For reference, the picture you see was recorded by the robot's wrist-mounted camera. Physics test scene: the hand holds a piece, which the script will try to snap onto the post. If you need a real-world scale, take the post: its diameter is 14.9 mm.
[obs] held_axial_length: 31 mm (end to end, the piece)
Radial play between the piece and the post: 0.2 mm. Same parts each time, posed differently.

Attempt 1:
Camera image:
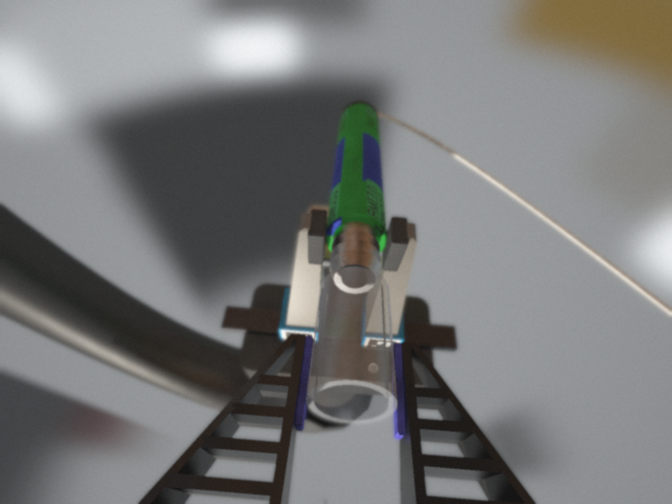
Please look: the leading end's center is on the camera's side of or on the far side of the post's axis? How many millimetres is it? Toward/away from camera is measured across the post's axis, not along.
0 mm
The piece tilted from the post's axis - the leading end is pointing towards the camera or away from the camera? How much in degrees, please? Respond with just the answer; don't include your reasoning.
0.0 degrees
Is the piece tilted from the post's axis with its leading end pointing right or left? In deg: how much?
0.0 degrees
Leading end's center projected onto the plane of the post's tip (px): [354, 279]
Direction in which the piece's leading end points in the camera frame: [0.06, -0.65, 0.76]
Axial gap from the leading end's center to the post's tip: 4 mm

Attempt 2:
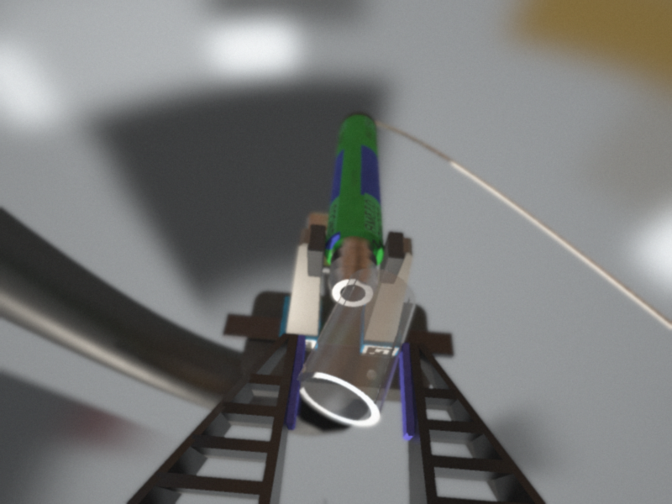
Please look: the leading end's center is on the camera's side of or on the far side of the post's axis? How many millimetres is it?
Camera's side, 5 mm
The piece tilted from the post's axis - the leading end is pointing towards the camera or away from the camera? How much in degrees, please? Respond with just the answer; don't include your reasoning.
Towards, 0.5 degrees
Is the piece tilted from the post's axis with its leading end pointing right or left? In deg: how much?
Right, 19.3 degrees
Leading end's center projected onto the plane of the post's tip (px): [380, 280]
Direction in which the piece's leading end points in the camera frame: [0.39, -0.62, 0.68]
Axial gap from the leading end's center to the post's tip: 5 mm

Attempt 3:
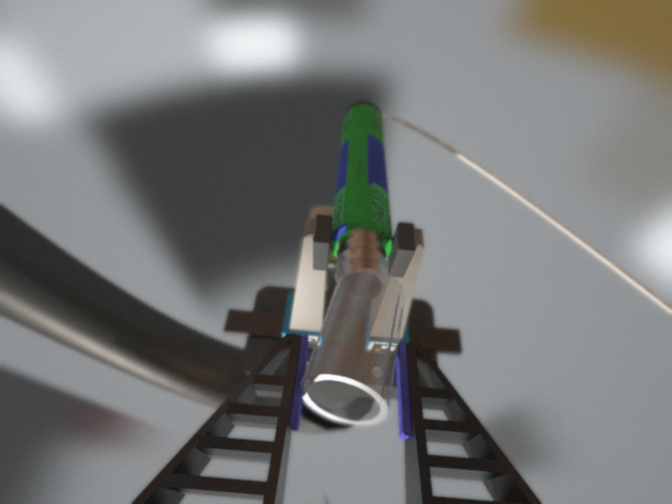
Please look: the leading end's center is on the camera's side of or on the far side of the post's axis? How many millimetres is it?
0 mm
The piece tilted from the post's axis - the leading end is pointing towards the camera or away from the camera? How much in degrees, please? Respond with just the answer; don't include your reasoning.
Away, 2.1 degrees
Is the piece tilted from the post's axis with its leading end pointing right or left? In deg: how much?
Right, 11.2 degrees
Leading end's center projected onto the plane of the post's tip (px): [370, 287]
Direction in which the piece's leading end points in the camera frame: [0.26, -0.61, 0.75]
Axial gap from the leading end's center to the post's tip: 2 mm
